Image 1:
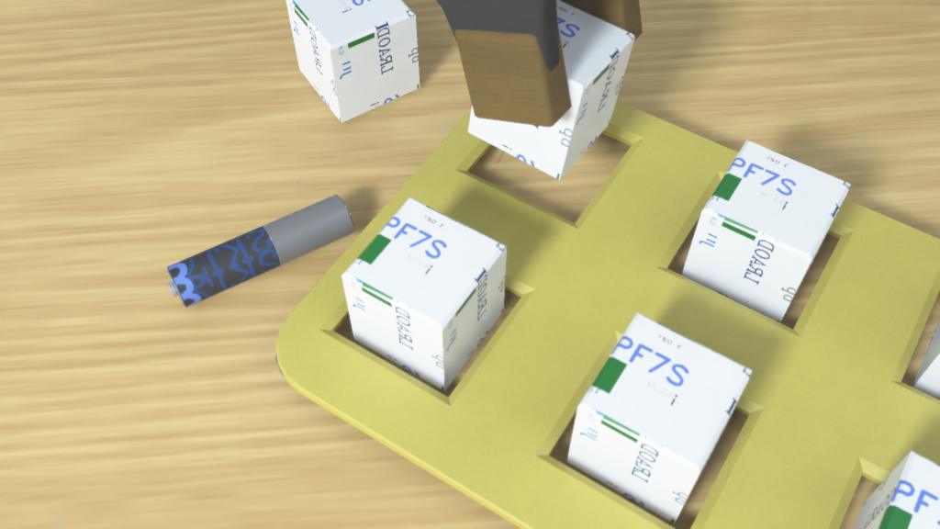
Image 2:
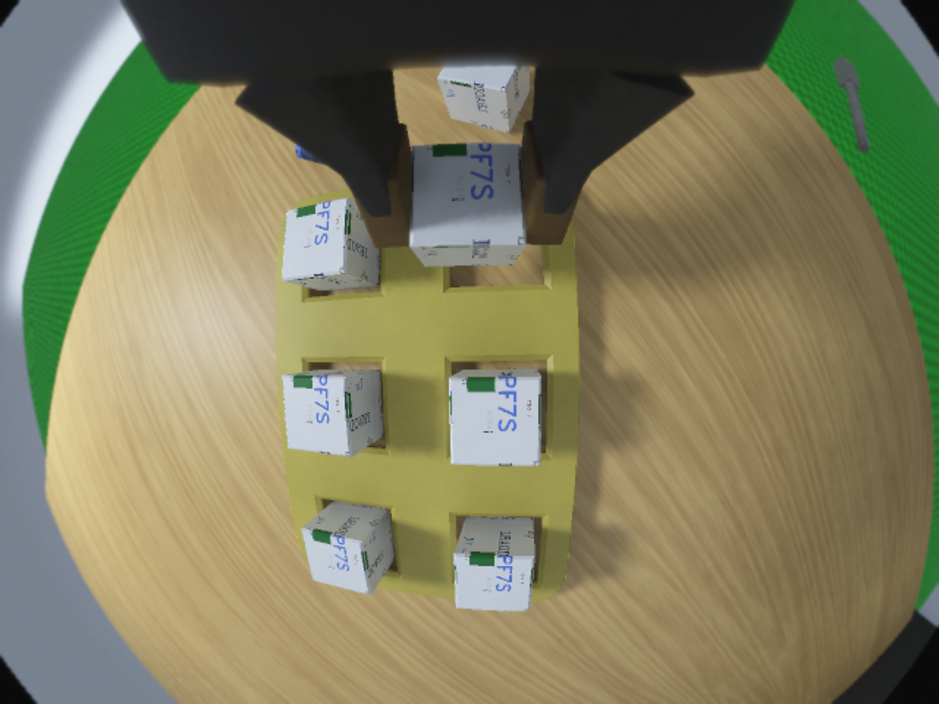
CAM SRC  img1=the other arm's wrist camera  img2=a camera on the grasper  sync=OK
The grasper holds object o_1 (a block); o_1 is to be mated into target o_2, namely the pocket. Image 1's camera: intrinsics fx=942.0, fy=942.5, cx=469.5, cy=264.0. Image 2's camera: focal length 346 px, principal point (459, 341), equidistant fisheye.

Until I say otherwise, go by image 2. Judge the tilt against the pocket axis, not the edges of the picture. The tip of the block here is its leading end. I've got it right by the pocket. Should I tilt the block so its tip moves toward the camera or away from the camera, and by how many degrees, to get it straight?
Tip toward the camera, 5°
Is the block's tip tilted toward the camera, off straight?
No.
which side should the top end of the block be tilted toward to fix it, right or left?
left
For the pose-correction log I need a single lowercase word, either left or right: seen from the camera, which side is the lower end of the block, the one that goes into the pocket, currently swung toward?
left
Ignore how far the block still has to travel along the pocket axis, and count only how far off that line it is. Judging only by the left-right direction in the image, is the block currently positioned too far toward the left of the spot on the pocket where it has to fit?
Yes
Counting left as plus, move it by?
-6.6 mm
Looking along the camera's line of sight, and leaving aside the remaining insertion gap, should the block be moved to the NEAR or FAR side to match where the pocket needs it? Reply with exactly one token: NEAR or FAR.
NEAR
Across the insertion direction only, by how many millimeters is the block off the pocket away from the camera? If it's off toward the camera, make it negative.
+2.3 mm
